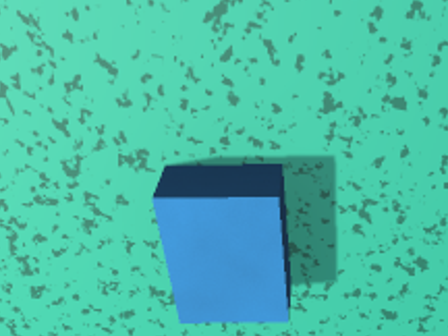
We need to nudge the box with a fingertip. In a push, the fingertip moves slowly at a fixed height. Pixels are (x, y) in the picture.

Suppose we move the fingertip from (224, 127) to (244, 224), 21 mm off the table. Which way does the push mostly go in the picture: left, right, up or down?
down

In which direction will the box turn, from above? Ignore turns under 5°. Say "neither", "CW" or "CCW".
CW
